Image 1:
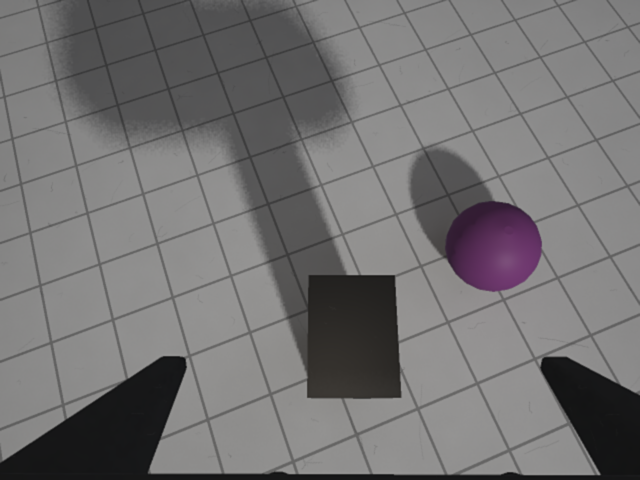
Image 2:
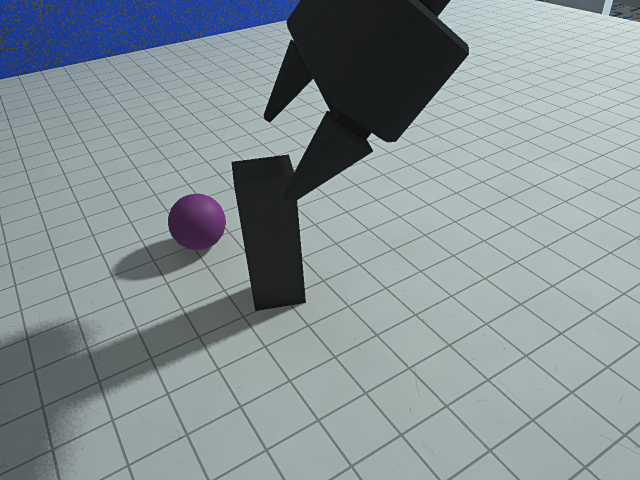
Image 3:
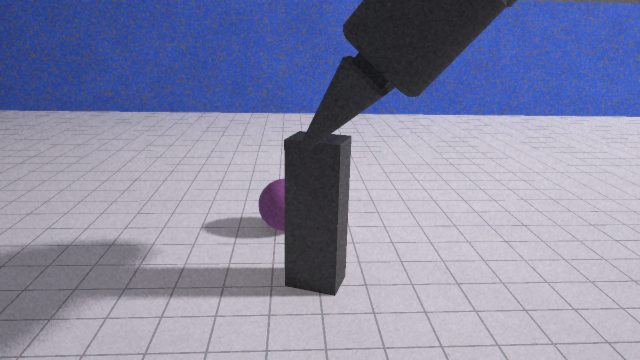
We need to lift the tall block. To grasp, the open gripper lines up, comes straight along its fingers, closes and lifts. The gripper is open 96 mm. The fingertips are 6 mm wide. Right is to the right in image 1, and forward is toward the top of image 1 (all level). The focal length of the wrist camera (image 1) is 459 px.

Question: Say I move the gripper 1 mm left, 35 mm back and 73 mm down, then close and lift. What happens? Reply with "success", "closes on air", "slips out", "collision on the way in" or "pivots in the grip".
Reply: closes on air

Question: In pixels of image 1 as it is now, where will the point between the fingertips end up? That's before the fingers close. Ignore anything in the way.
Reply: [348, 469]

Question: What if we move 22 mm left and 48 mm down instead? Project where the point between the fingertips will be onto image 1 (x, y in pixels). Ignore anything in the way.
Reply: [293, 373]

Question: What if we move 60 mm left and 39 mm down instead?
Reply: [185, 371]

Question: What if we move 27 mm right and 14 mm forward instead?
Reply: [458, 311]

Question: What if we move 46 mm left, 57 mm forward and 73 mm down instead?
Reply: [247, 247]

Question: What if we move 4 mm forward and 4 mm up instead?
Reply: [363, 346]

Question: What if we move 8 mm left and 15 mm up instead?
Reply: [335, 358]

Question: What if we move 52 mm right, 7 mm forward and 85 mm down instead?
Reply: [464, 360]

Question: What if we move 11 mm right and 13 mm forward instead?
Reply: [399, 316]
